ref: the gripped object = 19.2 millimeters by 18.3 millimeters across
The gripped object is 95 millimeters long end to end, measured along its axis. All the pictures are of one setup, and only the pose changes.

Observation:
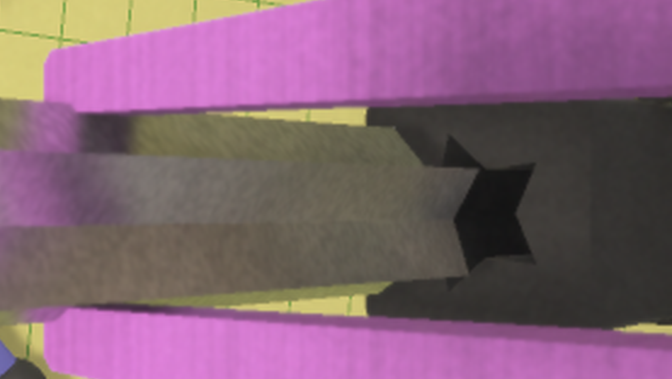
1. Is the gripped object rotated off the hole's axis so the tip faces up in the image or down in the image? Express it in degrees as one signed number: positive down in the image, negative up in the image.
+0.5
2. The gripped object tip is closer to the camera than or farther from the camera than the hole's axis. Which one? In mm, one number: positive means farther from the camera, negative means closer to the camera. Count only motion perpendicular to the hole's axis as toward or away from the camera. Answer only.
0.0
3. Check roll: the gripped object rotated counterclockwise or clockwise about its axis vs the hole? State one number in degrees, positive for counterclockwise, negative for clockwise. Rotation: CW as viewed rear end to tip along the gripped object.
-5.8
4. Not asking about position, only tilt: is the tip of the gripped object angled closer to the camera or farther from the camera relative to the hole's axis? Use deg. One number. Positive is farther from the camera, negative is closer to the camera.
-1.4
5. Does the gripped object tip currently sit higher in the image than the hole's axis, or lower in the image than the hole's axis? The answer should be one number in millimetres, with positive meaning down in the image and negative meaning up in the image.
-0.1
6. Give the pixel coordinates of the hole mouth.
(472, 213)
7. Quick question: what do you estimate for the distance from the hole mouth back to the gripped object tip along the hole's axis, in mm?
15.8 mm

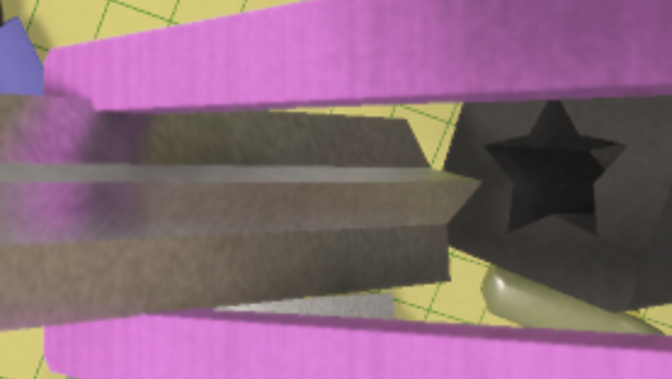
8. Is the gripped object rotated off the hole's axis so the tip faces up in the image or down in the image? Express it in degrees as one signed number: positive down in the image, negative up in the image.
-0.4
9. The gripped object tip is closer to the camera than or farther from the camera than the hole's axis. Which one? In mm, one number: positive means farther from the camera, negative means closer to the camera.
+4.7
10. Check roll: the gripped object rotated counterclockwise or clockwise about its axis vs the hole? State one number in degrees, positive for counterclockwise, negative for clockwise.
-0.3
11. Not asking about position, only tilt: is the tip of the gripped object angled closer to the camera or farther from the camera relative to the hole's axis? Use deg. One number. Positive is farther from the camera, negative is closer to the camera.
-0.5
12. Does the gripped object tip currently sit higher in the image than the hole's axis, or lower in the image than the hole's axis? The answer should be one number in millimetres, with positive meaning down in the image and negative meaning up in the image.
+4.6
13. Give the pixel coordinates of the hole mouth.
(552, 169)
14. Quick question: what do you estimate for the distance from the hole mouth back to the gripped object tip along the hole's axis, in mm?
29.9 mm

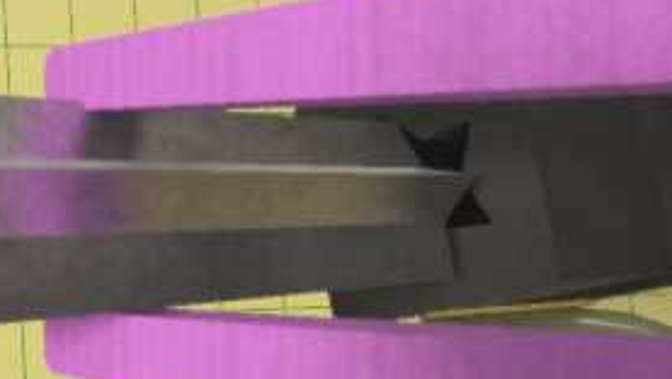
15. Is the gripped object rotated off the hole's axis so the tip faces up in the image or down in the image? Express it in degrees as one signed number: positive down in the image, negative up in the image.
0.0
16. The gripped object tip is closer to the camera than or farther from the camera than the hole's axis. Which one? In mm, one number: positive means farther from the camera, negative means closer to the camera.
-0.5
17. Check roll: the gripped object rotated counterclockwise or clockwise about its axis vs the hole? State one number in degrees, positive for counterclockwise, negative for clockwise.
-25.5
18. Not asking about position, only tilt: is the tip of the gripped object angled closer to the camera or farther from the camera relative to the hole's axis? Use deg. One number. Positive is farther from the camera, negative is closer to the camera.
-0.2
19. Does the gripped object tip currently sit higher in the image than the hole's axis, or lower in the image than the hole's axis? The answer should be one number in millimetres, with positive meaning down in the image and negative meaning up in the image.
+2.6
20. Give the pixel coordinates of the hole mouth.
(418, 187)
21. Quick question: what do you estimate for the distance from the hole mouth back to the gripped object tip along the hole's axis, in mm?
5.0 mm

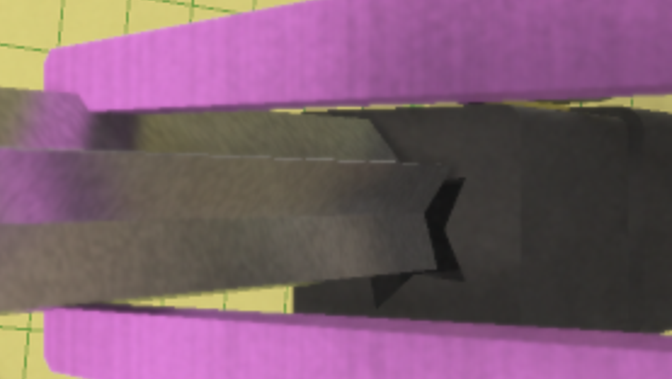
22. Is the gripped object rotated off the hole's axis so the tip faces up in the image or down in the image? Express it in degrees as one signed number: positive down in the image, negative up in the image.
+0.1
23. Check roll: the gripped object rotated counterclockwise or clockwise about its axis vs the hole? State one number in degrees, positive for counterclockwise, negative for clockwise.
-9.3
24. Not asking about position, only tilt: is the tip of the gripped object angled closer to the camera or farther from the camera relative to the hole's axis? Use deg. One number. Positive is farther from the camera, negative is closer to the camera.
+0.9
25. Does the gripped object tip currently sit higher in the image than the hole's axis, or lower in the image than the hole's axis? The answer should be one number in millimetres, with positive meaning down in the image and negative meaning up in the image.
-2.8
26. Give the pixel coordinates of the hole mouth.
(400, 228)
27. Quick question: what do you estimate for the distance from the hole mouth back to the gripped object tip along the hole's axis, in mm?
5.1 mm

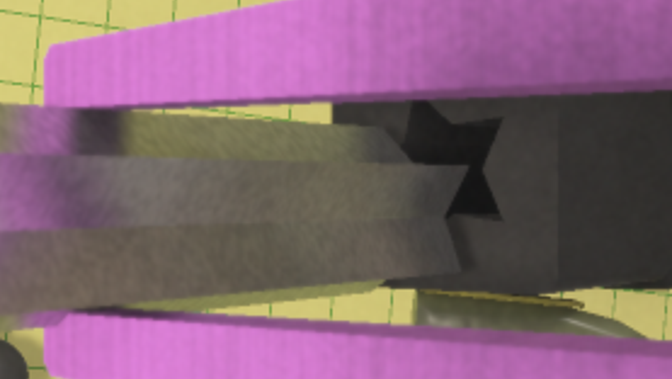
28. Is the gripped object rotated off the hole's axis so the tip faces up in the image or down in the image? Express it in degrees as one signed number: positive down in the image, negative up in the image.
0.0
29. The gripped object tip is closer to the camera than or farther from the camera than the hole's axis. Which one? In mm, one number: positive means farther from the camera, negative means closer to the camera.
+0.3
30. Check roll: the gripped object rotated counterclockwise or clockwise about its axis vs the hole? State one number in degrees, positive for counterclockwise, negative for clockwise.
-4.6
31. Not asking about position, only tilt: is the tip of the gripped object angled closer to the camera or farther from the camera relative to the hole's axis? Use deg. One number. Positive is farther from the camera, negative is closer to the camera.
0.0
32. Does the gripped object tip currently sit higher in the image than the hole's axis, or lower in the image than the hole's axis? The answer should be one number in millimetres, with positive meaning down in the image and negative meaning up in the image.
+5.0
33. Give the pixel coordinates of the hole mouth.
(438, 169)
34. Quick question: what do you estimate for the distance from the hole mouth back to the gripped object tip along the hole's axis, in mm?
8.7 mm

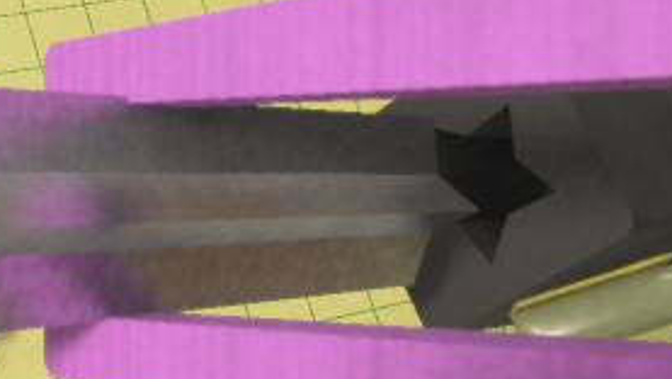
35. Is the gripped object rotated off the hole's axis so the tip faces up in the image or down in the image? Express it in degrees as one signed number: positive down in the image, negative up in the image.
-0.3
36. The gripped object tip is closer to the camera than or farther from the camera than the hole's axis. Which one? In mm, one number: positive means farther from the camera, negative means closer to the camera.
+3.1
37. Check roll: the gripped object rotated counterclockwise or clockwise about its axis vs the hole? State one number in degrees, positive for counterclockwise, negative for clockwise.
-1.2
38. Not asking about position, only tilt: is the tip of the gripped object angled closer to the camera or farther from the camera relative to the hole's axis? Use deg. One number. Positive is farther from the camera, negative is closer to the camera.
+0.2
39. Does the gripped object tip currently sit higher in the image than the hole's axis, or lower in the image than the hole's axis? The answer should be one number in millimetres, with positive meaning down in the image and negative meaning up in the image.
+1.9
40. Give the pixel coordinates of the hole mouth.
(476, 181)
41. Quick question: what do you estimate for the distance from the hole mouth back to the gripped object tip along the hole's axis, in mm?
13.4 mm

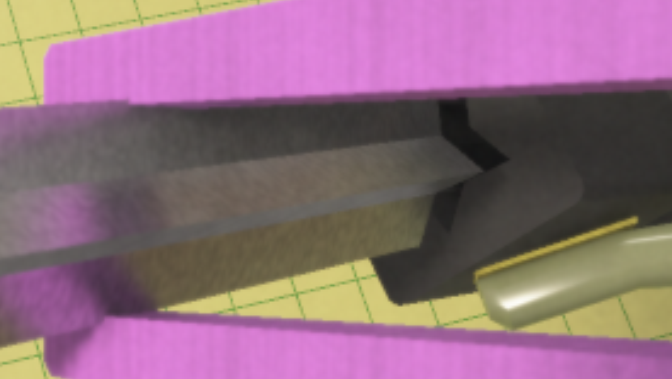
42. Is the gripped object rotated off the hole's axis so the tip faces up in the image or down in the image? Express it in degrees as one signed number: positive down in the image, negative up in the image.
-3.0
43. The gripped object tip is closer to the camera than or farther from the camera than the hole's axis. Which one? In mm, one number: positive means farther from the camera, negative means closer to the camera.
-2.3
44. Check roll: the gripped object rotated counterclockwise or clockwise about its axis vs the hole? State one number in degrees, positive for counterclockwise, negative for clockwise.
-2.1
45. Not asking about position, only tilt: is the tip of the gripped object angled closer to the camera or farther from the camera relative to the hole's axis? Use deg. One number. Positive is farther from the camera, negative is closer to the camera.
+3.3
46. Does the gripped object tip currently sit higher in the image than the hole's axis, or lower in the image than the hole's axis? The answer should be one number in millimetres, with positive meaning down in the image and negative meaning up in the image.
+0.8
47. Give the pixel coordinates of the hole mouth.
(433, 150)
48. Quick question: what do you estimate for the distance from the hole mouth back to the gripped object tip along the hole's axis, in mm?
10.3 mm

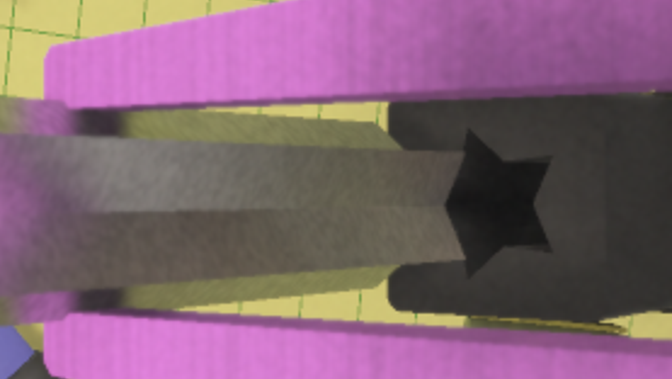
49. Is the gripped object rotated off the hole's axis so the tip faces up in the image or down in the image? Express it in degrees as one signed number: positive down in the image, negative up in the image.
0.0
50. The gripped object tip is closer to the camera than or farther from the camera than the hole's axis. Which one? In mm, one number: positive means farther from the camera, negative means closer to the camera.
0.0
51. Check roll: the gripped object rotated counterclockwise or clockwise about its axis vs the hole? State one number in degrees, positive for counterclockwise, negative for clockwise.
0.0
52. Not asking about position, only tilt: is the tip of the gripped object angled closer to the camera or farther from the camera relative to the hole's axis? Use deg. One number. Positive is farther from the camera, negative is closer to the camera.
0.0
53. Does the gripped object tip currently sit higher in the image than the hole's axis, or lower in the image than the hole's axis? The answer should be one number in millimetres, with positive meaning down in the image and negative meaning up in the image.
0.0
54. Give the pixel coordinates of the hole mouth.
(490, 203)
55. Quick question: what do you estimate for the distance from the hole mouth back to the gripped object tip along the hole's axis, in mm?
23.6 mm
